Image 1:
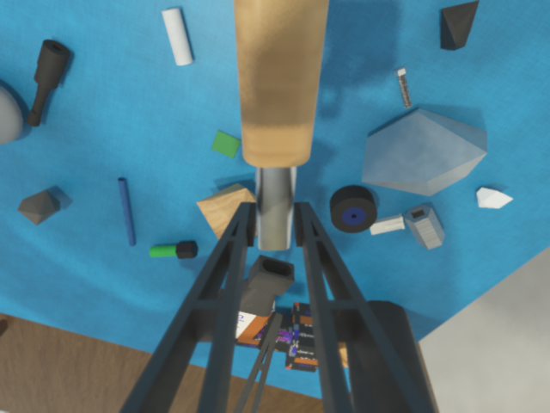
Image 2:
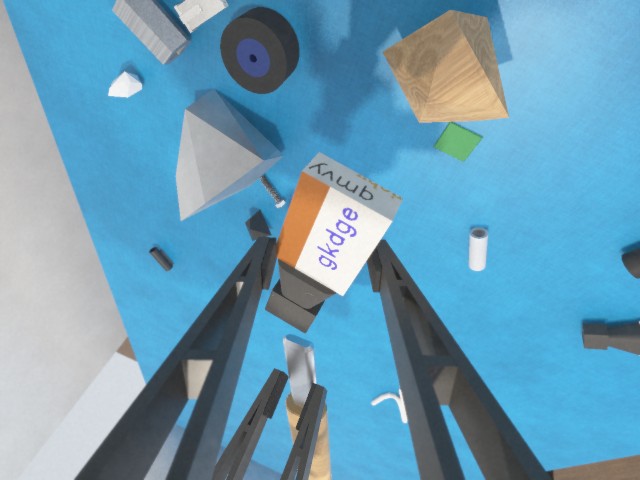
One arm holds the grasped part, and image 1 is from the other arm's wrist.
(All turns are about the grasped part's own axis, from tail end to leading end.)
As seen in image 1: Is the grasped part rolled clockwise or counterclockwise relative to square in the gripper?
Counterclockwise
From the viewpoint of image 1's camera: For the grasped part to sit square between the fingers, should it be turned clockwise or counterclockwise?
Clockwise
